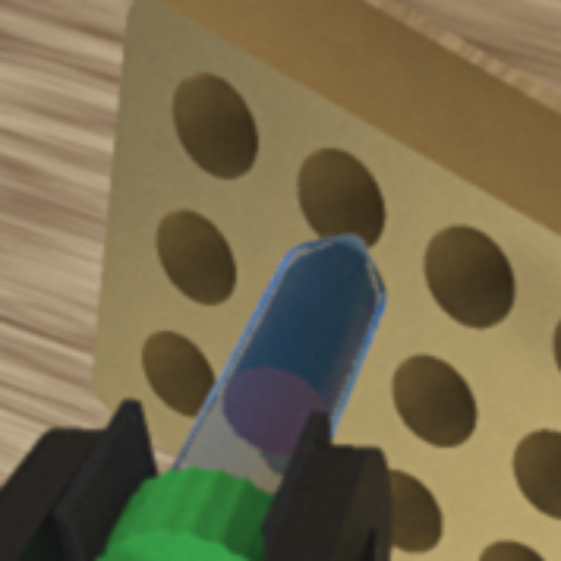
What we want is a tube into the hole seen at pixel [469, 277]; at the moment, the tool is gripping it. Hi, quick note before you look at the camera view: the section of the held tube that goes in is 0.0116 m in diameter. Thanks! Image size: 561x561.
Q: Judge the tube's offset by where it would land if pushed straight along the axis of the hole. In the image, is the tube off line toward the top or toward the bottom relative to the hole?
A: Toward the top
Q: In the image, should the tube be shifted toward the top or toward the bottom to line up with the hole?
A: Toward the bottom
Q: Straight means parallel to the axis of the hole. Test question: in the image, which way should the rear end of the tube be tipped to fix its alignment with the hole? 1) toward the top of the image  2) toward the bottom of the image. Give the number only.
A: 1
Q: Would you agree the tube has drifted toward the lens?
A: Yes
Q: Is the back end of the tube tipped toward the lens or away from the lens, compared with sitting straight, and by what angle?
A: Toward the lens, 15.8°
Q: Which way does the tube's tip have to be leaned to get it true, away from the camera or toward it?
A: Toward
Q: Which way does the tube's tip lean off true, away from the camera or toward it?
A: Away
